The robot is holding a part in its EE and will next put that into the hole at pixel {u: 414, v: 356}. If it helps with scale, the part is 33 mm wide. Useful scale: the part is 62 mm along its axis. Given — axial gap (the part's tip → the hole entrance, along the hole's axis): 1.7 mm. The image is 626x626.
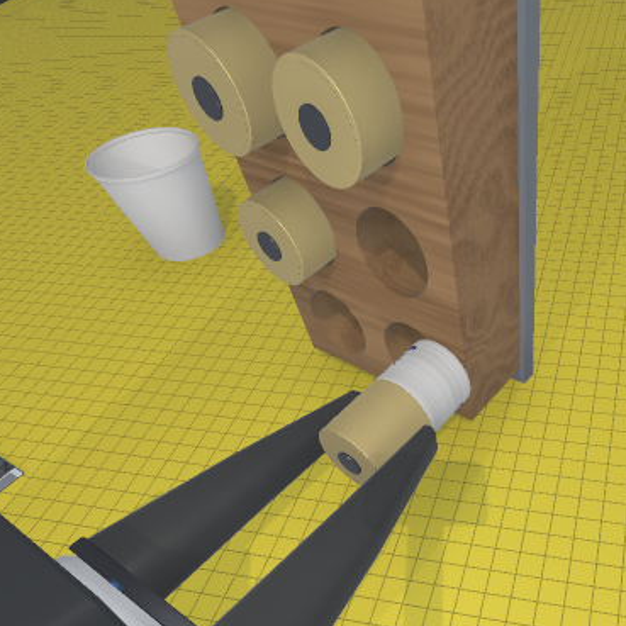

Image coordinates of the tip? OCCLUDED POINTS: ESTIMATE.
(440, 372)
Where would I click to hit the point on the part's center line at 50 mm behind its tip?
(368, 444)
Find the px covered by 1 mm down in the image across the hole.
2.3
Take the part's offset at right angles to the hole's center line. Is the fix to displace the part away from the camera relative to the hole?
Yes
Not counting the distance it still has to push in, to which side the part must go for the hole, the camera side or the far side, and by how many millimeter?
To the far side, 10.8 mm.
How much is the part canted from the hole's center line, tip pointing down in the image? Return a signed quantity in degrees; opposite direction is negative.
0
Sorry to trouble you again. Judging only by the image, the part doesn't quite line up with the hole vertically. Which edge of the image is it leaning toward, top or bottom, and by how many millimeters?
Bottom, 12.9 mm
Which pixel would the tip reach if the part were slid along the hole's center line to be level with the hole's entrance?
(443, 369)
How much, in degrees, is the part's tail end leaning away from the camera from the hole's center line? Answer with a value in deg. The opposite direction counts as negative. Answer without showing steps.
0
